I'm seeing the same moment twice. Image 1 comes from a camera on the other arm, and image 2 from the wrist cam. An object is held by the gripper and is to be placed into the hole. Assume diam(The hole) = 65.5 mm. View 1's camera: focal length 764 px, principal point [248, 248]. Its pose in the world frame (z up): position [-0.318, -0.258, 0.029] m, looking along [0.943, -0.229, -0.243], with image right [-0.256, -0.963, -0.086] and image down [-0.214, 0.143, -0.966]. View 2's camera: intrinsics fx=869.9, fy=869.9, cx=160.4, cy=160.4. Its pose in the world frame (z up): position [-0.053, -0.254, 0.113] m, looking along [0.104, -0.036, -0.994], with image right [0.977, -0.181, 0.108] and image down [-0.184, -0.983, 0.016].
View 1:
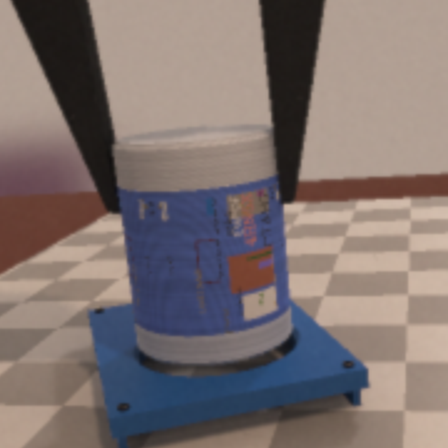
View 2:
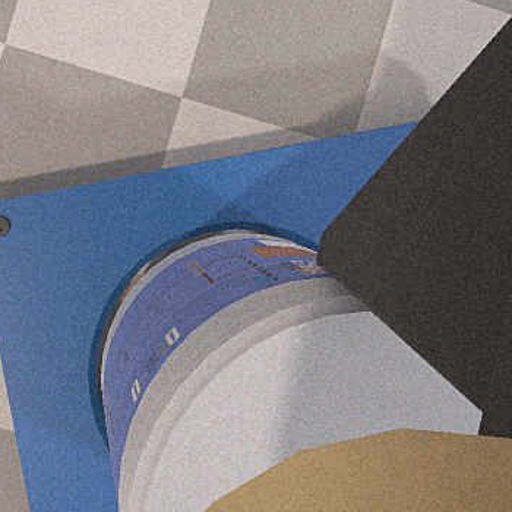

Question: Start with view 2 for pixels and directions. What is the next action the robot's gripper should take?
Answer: It's lined up and straight, so guide it straight in.

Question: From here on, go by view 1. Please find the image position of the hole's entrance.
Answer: [216, 342]

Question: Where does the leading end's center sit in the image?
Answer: [215, 337]

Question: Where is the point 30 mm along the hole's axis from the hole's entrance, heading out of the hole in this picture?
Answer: [209, 272]

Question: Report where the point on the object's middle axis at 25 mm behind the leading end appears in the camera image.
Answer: [209, 279]

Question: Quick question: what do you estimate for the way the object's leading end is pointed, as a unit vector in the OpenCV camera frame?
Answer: [0.08, 0.97, 0.24]

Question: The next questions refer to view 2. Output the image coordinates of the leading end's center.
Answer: [240, 371]

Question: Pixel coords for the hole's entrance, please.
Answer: [238, 371]

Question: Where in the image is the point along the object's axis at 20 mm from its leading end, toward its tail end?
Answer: [259, 396]

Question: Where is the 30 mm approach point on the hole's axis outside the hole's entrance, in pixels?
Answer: [268, 409]

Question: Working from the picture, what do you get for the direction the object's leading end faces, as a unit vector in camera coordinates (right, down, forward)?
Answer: [-0.11, -0.02, 0.99]

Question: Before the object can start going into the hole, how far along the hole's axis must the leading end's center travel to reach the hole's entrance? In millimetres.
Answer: 2.2 mm

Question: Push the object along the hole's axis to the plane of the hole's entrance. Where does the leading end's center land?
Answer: [238, 369]

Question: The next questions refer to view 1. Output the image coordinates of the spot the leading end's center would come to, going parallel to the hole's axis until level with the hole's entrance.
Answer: [215, 342]

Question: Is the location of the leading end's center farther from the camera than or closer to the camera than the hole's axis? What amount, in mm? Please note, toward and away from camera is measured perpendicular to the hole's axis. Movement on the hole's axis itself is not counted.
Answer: 0.1 mm farther
